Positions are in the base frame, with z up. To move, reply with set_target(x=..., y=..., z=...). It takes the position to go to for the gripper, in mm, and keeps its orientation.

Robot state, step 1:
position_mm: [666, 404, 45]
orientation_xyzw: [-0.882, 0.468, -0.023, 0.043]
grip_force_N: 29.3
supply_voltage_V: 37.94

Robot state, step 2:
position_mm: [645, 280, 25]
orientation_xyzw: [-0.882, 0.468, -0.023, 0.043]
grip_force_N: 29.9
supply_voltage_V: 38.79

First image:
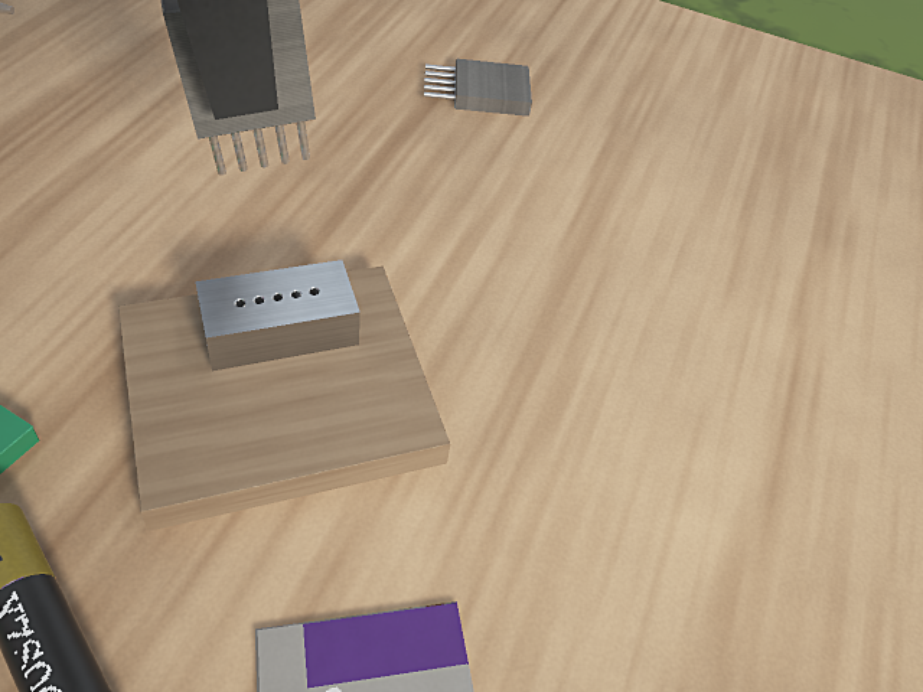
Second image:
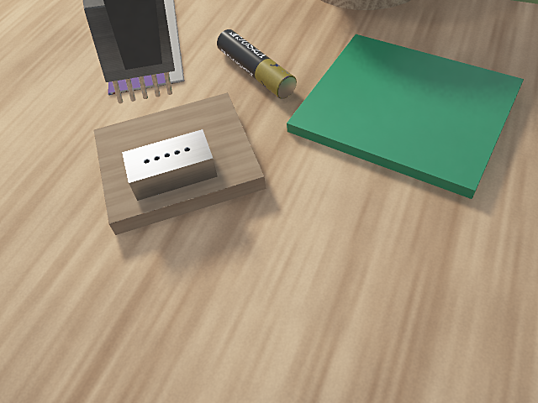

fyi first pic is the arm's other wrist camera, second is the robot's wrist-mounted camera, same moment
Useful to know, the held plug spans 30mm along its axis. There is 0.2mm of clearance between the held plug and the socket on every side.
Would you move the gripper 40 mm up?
set_target(x=645, y=280, z=65)

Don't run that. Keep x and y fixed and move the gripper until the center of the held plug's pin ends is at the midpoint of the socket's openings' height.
set_target(x=645, y=280, z=-3)
